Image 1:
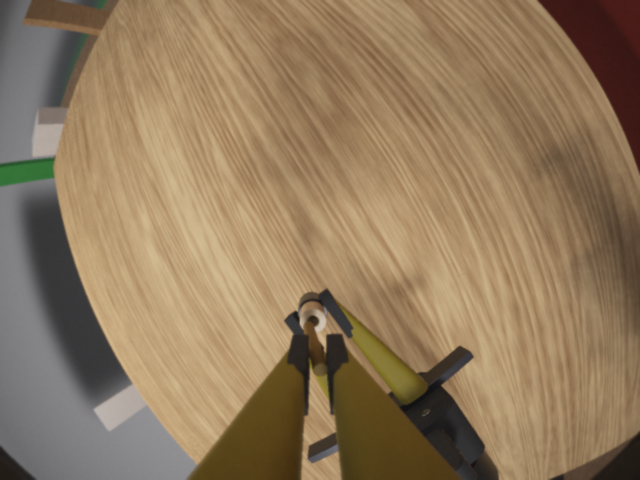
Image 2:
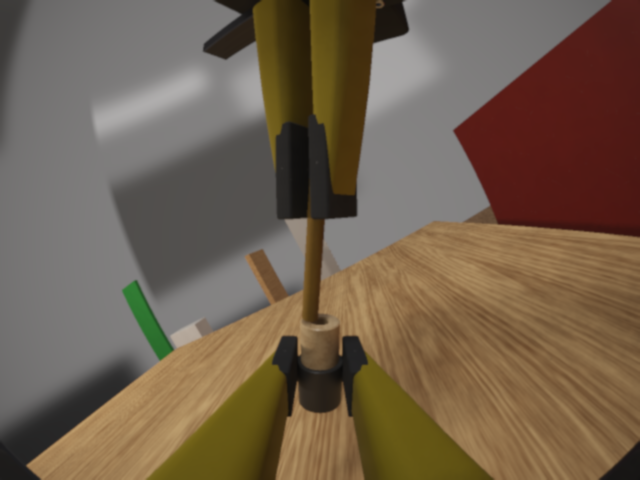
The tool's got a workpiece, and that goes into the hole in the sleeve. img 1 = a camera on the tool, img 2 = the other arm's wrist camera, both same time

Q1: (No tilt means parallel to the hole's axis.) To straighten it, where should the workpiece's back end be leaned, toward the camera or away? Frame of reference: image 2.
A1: It should be leaned away from the camera.
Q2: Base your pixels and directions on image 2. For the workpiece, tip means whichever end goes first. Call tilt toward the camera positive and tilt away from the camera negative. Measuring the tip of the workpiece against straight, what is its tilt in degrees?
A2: -2.5°
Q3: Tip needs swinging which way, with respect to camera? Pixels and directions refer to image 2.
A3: Toward the camera.
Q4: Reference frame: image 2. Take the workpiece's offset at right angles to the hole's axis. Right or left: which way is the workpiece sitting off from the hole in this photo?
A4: left
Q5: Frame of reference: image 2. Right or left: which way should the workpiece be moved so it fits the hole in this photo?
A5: right
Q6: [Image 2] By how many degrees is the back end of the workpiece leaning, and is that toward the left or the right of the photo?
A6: 3.6°, toward the right.
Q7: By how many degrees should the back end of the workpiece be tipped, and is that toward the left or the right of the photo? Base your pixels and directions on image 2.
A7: 3.6°, toward the left.
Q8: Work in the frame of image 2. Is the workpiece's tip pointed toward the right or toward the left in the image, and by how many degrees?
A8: Toward the left, 3.6°
